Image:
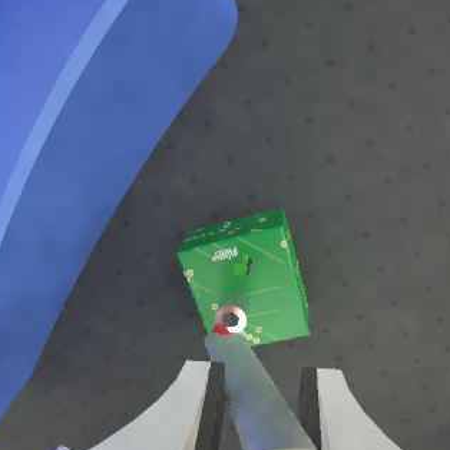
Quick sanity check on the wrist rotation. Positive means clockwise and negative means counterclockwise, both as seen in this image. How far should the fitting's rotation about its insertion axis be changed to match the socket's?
-18°
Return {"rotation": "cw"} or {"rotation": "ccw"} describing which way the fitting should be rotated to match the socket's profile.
{"rotation": "ccw"}
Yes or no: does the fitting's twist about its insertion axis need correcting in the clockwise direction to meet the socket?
No
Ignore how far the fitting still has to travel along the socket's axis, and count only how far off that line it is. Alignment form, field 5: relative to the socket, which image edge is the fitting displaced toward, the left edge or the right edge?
Left edge
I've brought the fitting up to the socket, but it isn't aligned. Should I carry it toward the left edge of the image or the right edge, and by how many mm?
The right edge, 1.9 mm
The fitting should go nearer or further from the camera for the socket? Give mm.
Nearer, 2.6 mm.
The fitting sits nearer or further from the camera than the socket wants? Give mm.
Further, 2.6 mm.
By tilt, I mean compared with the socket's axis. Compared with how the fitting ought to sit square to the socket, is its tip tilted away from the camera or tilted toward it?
Away from the camera
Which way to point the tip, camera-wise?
Toward the camera.
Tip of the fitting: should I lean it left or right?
Right.
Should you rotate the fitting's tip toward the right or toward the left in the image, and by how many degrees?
Toward the right, 12°
